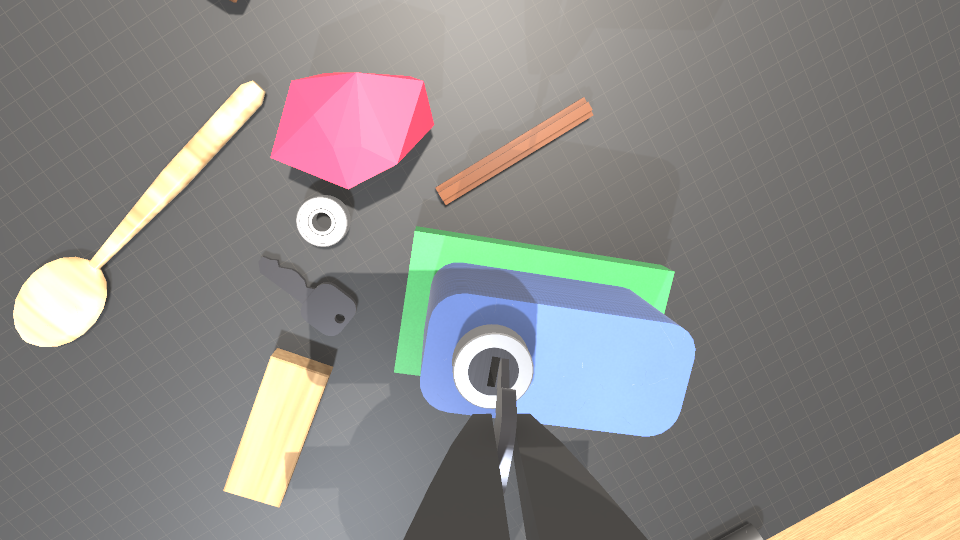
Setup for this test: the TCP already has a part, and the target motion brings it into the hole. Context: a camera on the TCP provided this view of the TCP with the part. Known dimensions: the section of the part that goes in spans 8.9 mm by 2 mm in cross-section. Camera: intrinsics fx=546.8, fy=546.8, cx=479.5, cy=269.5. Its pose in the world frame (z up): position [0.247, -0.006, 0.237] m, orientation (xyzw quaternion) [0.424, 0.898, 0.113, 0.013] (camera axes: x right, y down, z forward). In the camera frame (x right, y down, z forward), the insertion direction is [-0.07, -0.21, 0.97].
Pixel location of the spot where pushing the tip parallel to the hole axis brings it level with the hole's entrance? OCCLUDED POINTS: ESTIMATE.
(497, 352)

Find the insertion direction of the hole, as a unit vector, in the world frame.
[0.00, 0.00, -1.00]

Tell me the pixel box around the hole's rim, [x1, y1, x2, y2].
[486, 356, 500, 387]

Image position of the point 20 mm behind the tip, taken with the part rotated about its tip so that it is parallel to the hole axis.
(512, 402)

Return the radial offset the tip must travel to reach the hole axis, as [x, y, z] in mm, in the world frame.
[5.3, 2.8, 0.0]

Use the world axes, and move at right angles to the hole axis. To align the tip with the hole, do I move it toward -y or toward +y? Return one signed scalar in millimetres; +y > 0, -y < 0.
+3

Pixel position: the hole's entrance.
(493, 371)

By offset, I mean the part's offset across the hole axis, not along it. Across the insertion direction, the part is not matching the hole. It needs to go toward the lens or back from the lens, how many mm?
Back from the lens, 5 mm.

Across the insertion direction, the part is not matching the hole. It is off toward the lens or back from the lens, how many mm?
Toward the lens, 5 mm.

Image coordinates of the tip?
(502, 368)

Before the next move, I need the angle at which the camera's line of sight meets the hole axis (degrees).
24 deg

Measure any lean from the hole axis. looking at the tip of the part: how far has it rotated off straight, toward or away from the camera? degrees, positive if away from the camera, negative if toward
-3°

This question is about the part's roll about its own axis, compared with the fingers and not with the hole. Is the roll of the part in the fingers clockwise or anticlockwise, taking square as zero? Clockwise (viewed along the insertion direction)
clockwise

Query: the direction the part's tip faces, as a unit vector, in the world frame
[-0.13, 0.04, -0.99]

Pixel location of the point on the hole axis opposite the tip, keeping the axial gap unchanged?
(497, 389)

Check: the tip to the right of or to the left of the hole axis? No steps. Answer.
right

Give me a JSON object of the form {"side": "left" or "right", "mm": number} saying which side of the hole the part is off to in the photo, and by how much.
{"side": "right", "mm": 3}
